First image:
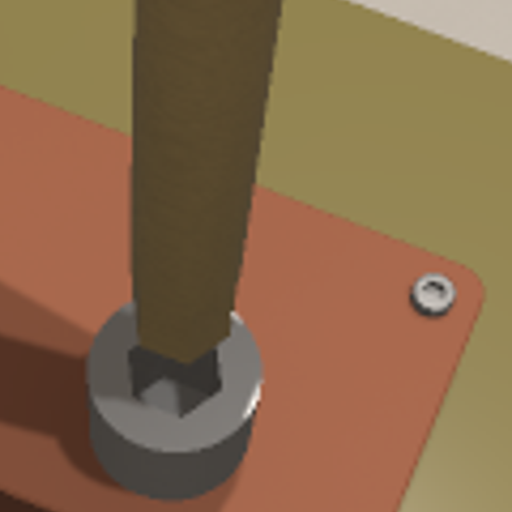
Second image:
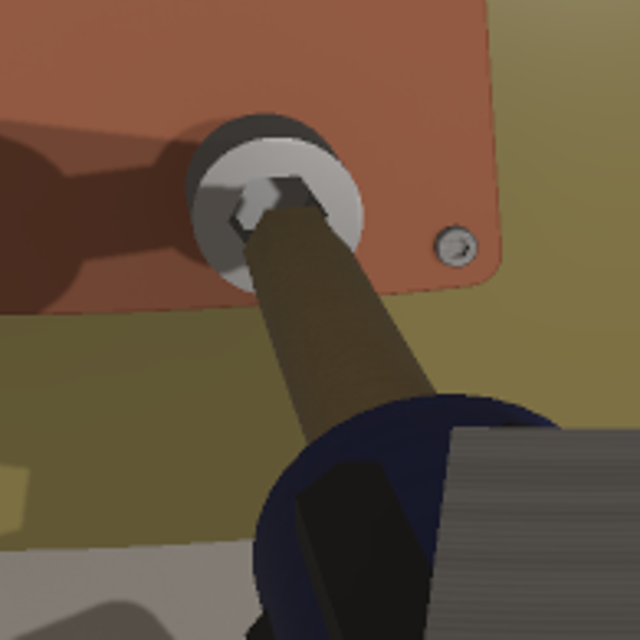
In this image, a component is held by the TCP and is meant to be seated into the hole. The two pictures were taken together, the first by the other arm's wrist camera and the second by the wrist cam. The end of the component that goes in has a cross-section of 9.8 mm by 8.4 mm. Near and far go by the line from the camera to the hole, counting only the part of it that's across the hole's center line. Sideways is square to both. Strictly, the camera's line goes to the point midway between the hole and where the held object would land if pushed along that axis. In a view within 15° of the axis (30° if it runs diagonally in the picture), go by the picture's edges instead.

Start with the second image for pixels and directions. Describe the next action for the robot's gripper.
It's lined up and straight, so guide it straight in.
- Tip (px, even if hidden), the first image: [180, 320]
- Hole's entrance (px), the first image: [174, 370]
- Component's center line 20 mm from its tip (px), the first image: [191, 196]
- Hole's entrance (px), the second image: [278, 218]
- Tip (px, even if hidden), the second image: [292, 246]
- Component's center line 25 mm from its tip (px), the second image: [329, 327]
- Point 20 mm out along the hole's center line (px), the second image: [303, 273]
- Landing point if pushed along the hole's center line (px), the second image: [280, 219]
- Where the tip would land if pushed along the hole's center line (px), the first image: [176, 372]
